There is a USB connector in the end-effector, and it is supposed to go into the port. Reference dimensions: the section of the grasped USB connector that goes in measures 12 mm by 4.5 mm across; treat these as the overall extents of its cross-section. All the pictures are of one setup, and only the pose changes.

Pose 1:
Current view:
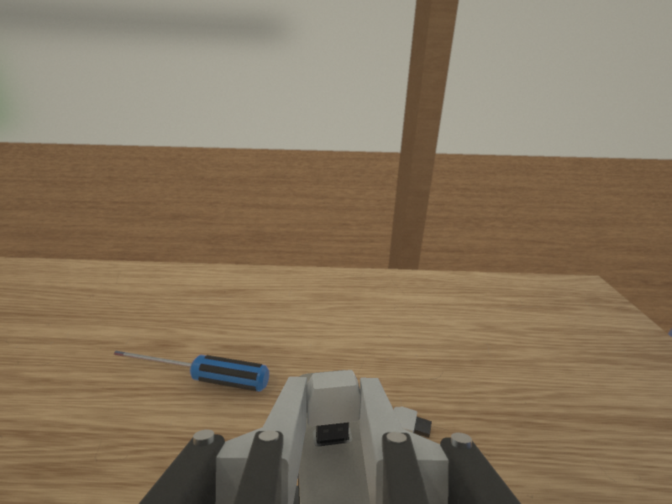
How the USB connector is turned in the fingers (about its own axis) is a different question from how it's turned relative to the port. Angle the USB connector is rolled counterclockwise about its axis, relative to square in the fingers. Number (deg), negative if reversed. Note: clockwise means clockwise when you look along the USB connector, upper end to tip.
+8

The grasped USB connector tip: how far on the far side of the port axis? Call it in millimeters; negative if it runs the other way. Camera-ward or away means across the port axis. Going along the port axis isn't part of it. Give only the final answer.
-0.2

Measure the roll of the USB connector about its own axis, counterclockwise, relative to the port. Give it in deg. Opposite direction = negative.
0

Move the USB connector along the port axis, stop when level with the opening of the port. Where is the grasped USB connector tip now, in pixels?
(331, 436)

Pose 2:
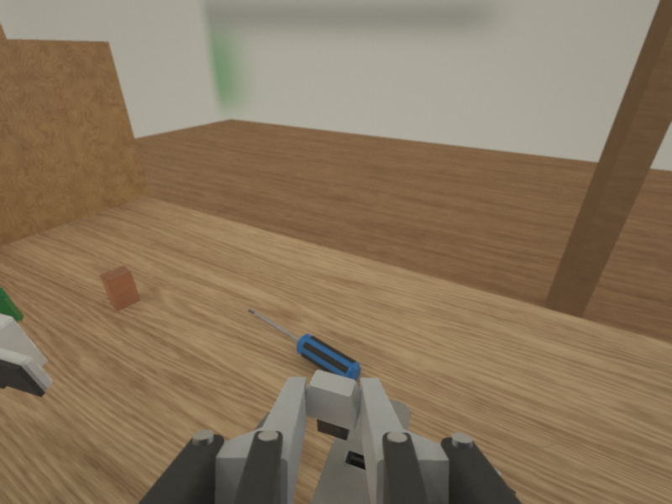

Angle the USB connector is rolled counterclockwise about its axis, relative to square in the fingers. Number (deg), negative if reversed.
-18

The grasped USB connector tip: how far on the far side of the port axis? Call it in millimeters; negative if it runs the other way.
+4.4

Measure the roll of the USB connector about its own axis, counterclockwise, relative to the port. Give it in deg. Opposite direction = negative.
+1

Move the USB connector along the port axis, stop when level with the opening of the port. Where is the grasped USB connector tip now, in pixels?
(333, 448)

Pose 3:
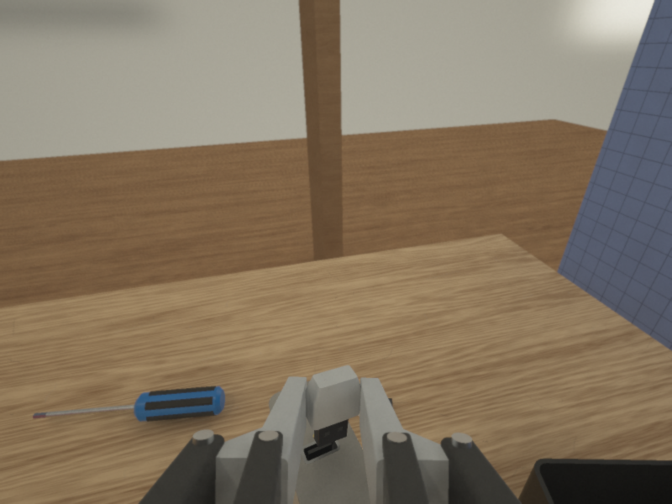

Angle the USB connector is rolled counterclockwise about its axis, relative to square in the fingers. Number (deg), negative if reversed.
+26

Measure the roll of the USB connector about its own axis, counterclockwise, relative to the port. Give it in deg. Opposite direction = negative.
+2

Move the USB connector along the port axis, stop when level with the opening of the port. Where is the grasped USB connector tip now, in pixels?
(330, 447)

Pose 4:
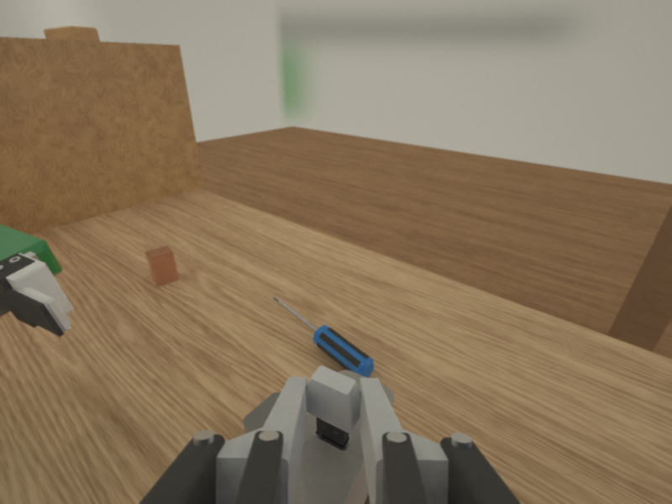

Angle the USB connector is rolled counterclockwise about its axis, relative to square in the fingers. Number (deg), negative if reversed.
-28

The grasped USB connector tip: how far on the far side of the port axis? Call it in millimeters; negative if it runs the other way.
+0.1

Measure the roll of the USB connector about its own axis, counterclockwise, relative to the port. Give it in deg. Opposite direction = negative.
0

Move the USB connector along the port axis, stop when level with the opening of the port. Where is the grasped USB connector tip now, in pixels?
(332, 434)

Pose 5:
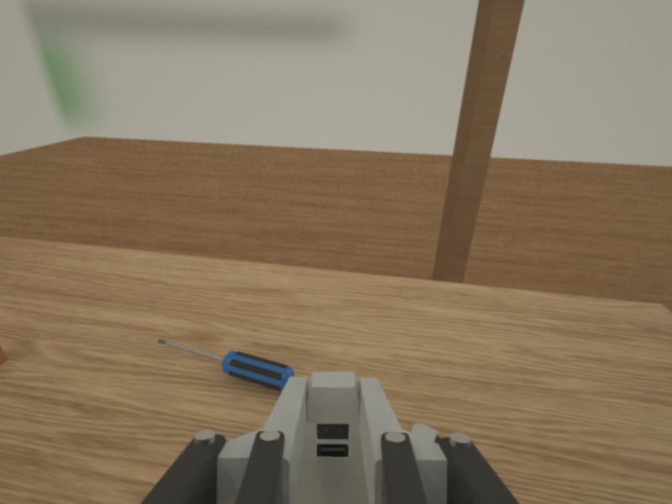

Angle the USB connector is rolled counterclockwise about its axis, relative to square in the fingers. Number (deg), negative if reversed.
0

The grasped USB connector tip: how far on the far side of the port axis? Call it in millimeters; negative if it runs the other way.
0.0

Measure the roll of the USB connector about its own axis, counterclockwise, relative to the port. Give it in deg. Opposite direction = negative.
0

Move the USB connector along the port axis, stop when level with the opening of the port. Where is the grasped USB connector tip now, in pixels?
(332, 450)

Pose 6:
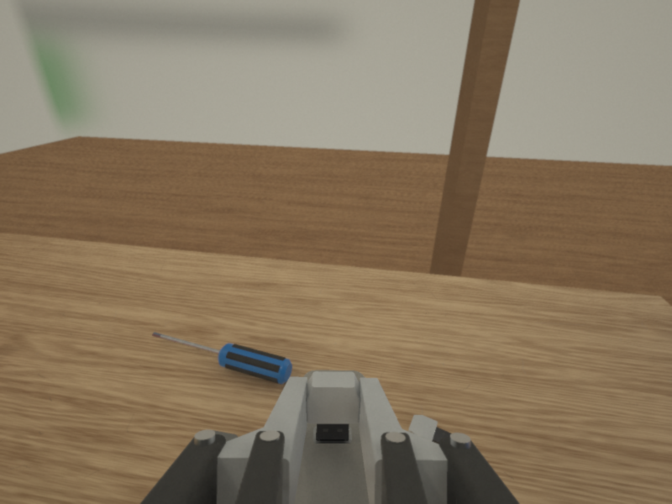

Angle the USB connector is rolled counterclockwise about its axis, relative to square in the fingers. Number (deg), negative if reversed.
+1

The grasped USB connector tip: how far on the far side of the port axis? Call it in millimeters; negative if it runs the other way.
0.0

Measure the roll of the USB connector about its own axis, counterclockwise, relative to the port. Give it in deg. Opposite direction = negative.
0

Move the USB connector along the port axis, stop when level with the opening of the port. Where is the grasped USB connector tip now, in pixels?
(332, 434)

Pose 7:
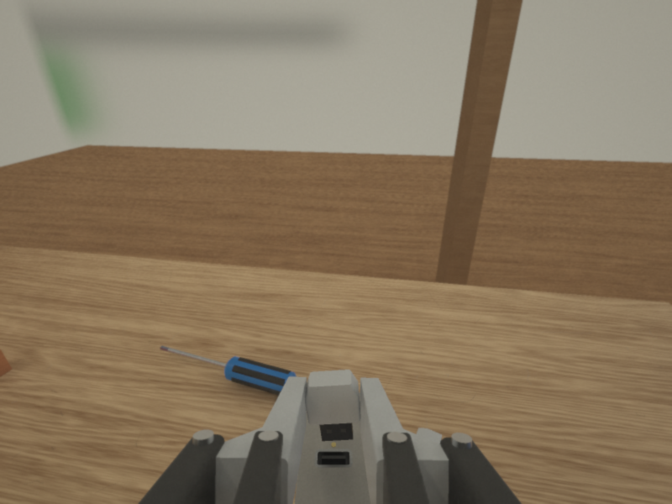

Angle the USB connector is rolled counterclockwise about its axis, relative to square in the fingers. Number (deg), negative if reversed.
0

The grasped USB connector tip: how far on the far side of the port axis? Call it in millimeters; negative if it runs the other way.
+1.8

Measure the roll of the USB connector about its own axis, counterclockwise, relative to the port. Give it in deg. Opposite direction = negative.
0

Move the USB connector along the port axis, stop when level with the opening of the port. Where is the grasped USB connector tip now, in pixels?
(337, 453)

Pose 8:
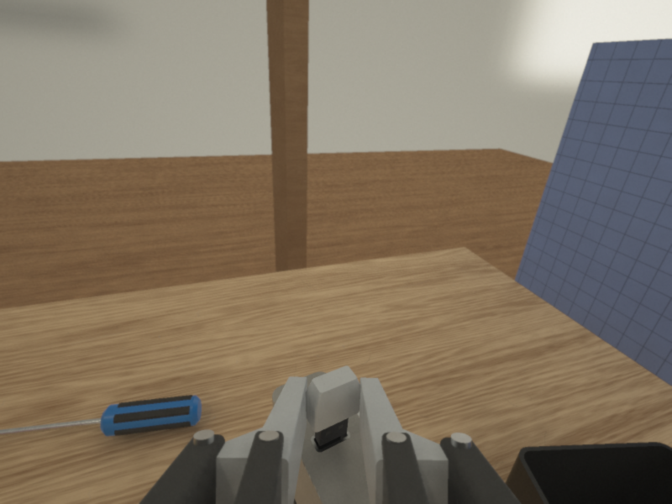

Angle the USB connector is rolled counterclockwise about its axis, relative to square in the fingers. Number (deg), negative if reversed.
+30

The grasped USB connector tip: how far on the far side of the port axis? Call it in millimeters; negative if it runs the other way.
-0.3

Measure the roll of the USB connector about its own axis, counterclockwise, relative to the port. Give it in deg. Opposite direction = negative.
0

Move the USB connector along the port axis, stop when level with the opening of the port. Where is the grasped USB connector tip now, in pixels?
(330, 437)
